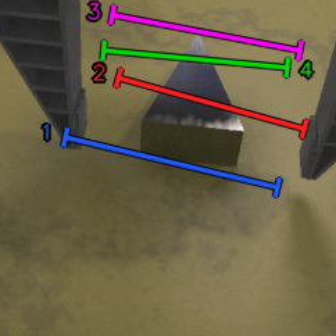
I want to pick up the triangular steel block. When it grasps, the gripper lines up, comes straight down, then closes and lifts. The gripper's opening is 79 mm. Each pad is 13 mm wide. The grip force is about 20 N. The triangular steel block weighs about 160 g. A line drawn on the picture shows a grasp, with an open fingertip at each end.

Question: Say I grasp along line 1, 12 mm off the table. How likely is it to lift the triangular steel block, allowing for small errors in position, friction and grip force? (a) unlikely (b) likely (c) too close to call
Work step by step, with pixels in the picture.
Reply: Open fingertips: [65, 137] and [277, 187]
Way in: clear.
Between the pads: nothing. They close 3 mm to the side of it.
Answer: a
